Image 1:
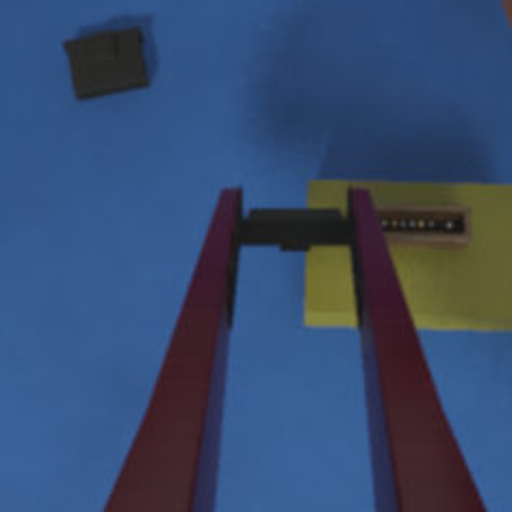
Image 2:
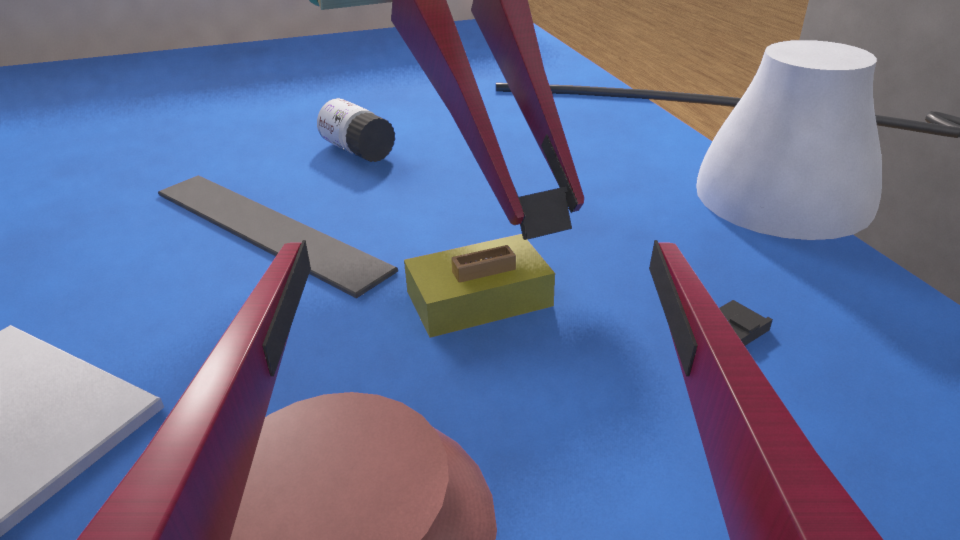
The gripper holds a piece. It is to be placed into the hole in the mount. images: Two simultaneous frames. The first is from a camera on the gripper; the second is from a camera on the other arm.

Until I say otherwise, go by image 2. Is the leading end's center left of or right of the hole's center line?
Right
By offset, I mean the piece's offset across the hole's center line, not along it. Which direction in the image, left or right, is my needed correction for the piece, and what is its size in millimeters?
Left, 24 mm
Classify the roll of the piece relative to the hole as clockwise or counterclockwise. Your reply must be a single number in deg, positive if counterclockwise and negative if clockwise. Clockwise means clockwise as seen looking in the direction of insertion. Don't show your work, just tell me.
2
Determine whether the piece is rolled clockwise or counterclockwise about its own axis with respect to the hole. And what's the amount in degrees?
Counterclockwise, 2°
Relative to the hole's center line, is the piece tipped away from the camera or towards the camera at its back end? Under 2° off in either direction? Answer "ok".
Away
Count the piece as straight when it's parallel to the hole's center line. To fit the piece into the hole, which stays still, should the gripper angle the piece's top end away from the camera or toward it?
Angle the top end 27 degrees toward the camera.
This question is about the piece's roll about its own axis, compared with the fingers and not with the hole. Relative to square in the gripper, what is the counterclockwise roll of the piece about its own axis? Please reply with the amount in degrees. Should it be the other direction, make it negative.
0
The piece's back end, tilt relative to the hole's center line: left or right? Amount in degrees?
Left, 12°
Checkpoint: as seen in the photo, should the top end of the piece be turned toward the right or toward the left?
right
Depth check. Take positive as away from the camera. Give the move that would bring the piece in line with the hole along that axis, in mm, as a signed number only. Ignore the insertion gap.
-11
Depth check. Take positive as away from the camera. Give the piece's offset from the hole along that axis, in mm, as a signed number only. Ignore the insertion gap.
+11
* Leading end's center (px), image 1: (294, 218)
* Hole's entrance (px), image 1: (418, 221)
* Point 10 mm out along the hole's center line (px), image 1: (426, 204)
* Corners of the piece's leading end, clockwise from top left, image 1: (249, 207), (340, 207), (340, 228), (249, 228)
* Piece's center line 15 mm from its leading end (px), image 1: (295, 231)
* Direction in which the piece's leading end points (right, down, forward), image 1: [0.00, -0.17, 0.99]
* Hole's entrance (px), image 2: (483, 255)
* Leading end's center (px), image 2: (547, 234)
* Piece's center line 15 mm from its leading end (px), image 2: (539, 195)
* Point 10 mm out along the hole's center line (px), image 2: (483, 232)
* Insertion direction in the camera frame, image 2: [0.02, 0.83, 0.56]
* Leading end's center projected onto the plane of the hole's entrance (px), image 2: (547, 240)
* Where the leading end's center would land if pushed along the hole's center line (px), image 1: (294, 222)
